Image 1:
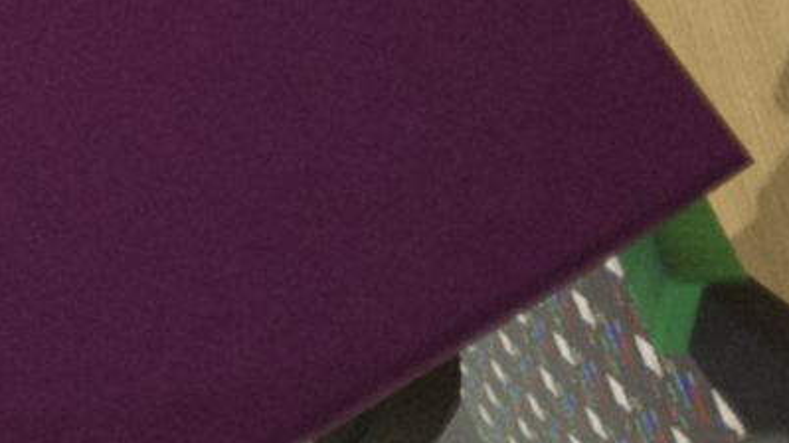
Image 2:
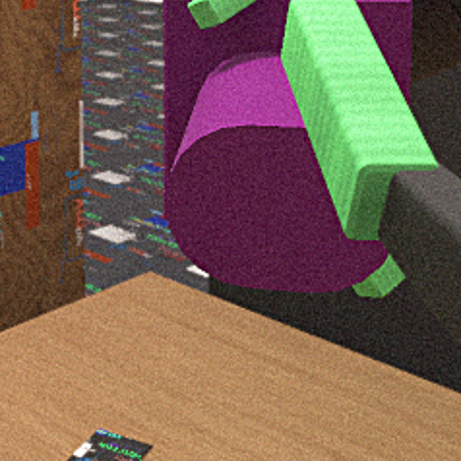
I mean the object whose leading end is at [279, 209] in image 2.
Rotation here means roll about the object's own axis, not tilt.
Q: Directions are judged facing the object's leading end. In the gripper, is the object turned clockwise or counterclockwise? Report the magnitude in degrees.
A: 30° clockwise

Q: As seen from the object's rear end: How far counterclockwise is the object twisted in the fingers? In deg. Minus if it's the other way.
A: 30

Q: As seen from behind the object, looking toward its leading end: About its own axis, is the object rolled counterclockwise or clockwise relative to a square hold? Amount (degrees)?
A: 30° counterclockwise

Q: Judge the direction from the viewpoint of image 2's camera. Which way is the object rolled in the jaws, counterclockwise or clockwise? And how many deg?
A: 30° clockwise

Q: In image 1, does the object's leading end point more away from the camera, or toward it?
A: Away
